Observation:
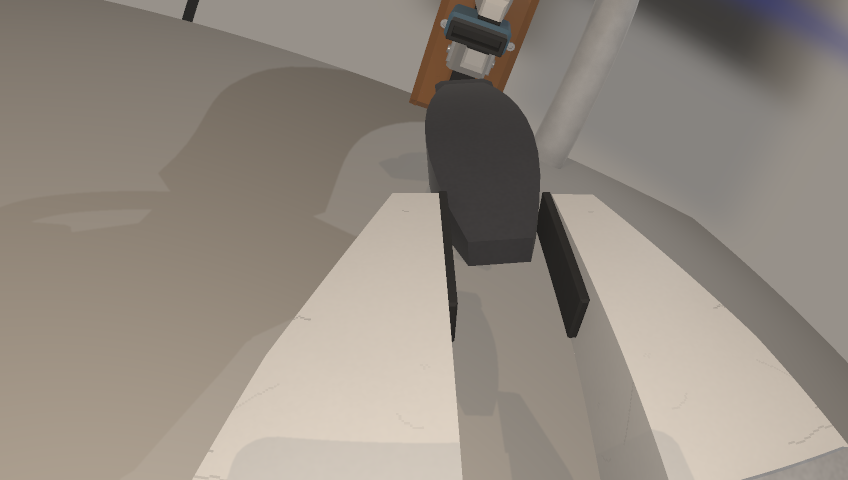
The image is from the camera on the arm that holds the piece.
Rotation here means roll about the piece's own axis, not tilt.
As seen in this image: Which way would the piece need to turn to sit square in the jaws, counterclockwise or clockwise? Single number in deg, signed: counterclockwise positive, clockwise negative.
-5
